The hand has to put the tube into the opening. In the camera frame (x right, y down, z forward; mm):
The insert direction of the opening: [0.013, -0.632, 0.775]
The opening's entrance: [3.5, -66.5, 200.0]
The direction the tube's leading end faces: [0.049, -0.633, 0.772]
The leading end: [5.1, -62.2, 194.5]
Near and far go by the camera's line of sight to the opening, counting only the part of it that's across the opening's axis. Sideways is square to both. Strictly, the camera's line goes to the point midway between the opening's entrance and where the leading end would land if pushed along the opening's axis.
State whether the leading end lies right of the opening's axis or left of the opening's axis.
right
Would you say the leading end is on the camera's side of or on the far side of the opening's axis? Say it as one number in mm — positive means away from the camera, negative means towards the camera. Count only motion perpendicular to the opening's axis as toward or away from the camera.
-0.1
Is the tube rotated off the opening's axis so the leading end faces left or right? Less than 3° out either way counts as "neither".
neither
